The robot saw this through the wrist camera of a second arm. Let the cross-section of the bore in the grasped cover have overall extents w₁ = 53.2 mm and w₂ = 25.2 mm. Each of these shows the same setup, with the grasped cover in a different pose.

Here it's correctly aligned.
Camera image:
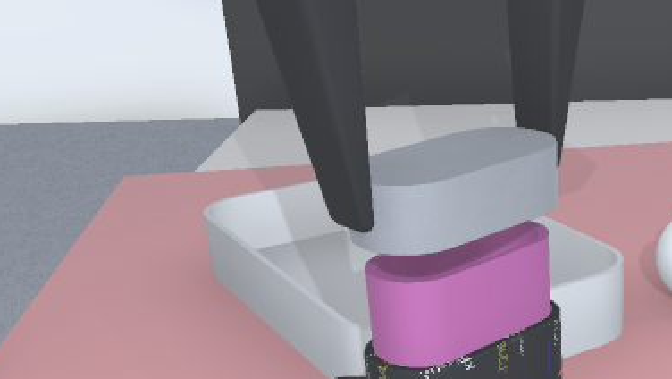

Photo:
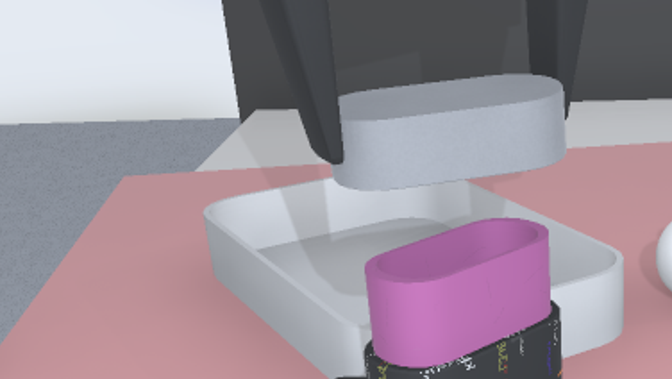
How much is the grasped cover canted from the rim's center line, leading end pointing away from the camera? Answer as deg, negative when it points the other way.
+1

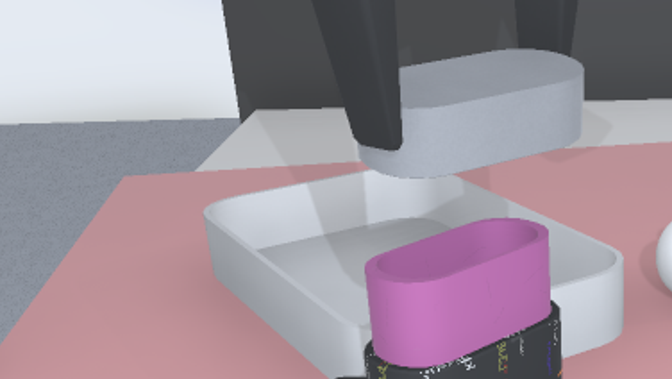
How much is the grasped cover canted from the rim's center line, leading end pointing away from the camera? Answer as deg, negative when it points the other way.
+6

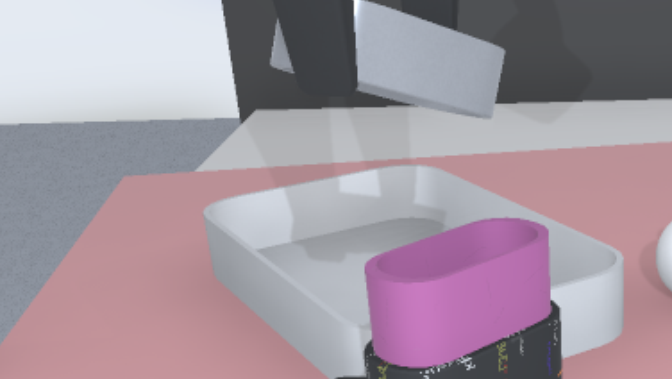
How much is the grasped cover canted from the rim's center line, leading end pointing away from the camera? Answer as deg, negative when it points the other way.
-16

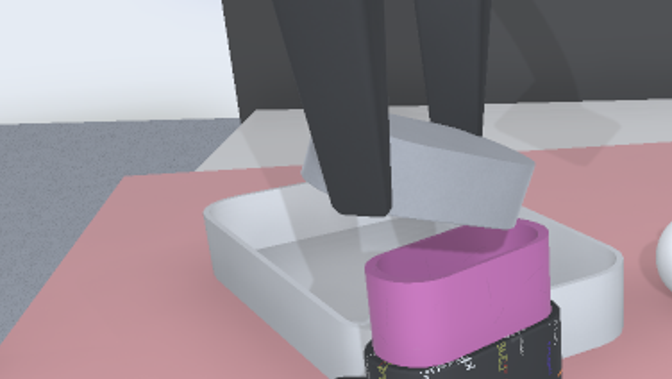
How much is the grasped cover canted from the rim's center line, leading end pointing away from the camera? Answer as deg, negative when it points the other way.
-6

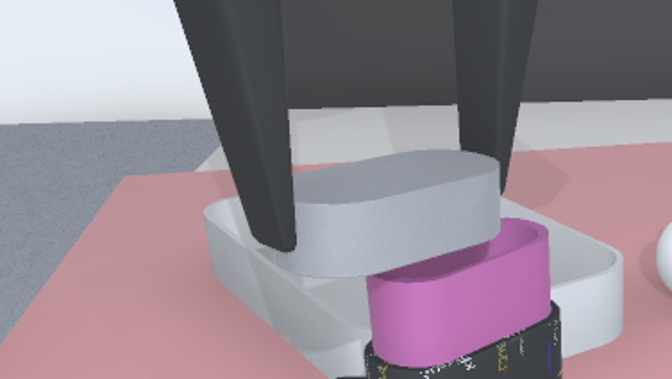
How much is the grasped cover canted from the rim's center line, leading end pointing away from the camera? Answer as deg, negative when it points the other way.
-2
